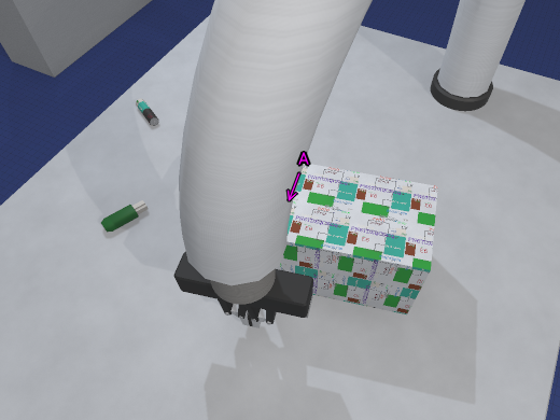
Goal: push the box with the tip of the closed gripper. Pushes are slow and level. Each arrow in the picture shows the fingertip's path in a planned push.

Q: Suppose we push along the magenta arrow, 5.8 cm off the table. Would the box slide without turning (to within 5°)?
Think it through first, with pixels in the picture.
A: The push goes from (299, 173) to (289, 199).
In the picture, it goes mostly down.
The center of mass is at (345, 237). Projected to the push's height, it's at (346, 232).
The push's line passes left of the center of mass.
Pushing down, left of the center of mass, turns it counterclockwise.
Answer: No.
